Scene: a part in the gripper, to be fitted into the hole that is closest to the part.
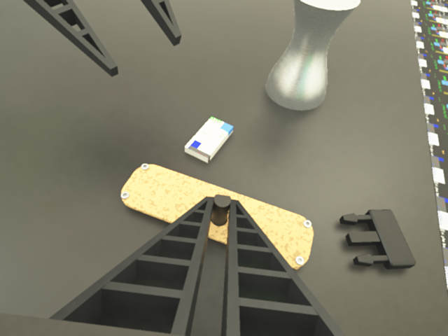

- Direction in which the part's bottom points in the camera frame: [-0.08, 0.54, 0.83]
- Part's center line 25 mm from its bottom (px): (222, 201)

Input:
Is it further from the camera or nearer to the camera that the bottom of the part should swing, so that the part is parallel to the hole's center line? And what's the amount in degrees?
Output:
Nearer, 4.2 deg

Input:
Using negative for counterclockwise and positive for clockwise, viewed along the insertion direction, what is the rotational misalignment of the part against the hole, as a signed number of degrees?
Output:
-14.6°

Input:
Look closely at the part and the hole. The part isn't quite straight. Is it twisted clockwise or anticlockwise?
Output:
anticlockwise
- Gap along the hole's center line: 1 mm
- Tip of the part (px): (219, 217)

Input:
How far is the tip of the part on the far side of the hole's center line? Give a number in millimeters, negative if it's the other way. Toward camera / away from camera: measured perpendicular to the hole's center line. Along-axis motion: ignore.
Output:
0
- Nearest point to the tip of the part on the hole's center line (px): (219, 217)
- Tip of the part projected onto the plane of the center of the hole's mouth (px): (219, 218)

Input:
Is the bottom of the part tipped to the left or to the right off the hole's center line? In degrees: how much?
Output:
Left, 1.4 deg

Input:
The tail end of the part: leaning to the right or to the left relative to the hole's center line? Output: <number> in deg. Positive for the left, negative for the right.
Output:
-1.4

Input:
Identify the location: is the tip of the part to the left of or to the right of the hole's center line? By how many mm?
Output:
0 mm
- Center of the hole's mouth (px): (219, 218)
